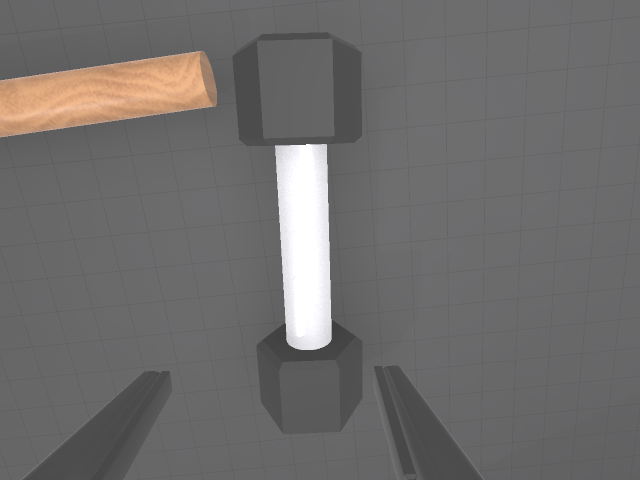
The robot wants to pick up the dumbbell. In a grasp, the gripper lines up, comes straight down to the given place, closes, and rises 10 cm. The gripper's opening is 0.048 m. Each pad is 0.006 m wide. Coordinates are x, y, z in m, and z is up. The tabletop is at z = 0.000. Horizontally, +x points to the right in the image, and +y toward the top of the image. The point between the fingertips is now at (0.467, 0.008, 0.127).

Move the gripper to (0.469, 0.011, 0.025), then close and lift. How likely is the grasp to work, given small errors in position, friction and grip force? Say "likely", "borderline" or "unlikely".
borderline

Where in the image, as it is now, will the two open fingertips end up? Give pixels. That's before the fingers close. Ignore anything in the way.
(248, 249) and (344, 247)

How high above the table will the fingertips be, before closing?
0.025 m

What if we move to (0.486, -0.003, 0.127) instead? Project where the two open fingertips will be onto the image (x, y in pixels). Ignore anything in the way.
(253, 418) and (447, 413)

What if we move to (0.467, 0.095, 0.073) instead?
(205, 38) and (356, 37)

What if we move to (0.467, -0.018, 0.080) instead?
(223, 363) and (351, 361)

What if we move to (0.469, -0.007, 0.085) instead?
(224, 344) and (359, 341)
